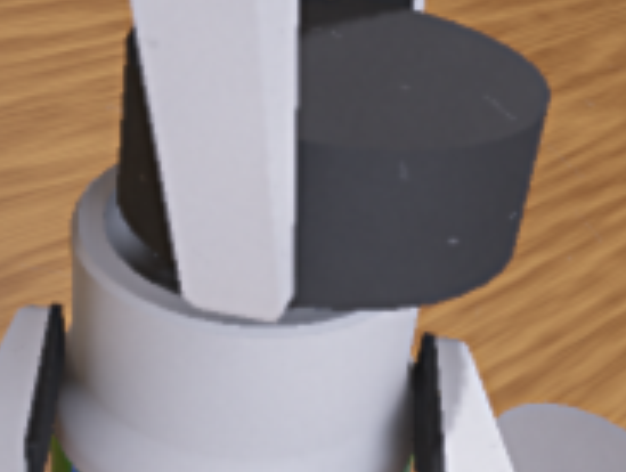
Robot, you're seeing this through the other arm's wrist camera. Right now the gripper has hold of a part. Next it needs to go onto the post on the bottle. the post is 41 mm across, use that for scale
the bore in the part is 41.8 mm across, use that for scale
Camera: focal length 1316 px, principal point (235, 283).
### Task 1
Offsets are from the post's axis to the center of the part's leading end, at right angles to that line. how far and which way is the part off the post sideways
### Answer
7.2 mm right
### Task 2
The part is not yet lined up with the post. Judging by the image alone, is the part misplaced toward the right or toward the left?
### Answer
Toward the right
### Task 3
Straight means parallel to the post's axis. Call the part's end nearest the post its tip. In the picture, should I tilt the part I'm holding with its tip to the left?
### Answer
No
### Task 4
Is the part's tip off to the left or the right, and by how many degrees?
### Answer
The left, 2°
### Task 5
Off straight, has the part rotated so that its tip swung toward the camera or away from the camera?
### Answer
Toward the camera
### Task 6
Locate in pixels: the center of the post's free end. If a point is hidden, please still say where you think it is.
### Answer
(250, 221)
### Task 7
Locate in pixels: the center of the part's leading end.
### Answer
(315, 207)
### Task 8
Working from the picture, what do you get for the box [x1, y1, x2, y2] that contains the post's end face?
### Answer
[78, 135, 422, 327]
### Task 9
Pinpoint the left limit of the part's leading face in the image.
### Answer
(118, 182)
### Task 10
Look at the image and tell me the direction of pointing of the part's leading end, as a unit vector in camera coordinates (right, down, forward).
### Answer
[-0.10, 0.86, 0.50]
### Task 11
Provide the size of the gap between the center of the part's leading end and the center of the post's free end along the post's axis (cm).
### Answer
0.31
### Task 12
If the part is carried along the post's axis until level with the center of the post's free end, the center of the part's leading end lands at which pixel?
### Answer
(313, 230)
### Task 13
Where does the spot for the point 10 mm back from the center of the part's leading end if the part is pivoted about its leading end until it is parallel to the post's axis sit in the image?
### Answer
(325, 130)
